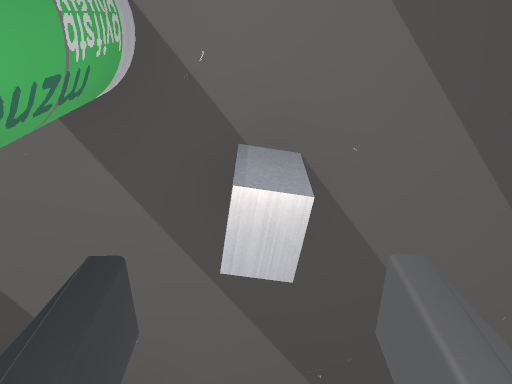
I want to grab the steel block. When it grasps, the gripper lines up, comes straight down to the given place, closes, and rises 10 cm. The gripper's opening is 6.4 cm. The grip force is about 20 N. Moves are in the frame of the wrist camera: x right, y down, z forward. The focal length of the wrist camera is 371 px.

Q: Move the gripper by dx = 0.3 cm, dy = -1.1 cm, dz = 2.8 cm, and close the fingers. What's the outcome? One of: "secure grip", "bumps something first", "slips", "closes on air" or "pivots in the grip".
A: closes on air

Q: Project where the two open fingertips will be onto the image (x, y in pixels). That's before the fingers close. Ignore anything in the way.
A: (171, 241) and (362, 240)

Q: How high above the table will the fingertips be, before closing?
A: 4.5 cm

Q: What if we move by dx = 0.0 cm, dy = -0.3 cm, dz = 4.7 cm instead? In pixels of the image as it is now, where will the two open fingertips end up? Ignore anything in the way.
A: (173, 255) and (340, 254)

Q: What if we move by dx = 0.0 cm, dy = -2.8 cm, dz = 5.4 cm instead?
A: (177, 190) and (335, 189)
